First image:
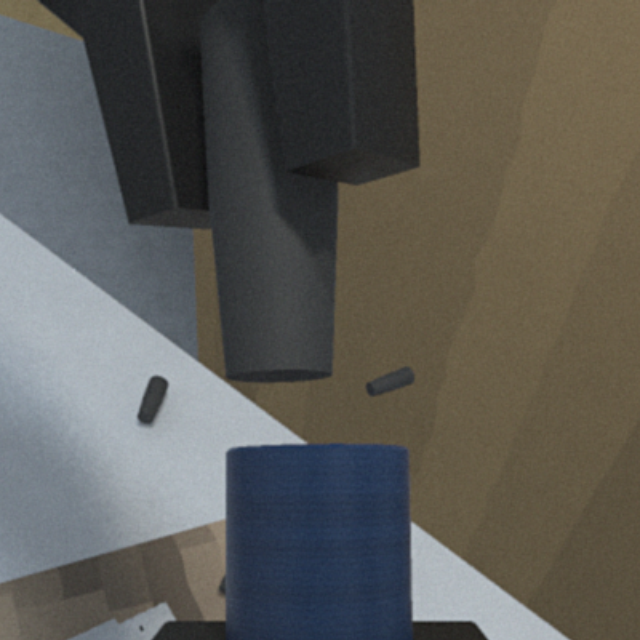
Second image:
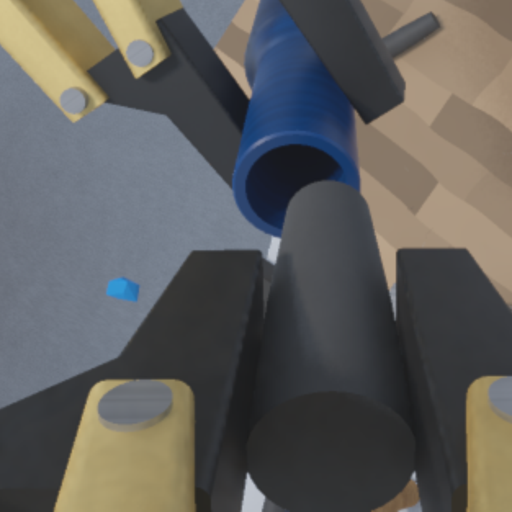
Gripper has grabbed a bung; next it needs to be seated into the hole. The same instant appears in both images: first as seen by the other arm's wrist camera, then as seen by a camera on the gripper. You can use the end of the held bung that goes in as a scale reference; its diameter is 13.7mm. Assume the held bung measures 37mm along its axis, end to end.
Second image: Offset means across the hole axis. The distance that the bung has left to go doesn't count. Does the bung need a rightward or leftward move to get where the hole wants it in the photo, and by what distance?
Leftward, 4.5 mm
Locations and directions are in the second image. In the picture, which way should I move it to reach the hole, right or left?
left
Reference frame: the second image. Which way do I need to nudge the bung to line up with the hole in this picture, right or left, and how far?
Left, 4.5 mm
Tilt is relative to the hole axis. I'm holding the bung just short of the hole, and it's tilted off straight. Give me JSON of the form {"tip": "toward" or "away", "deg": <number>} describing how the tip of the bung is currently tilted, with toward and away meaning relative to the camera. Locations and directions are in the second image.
{"tip": "away", "deg": 2}
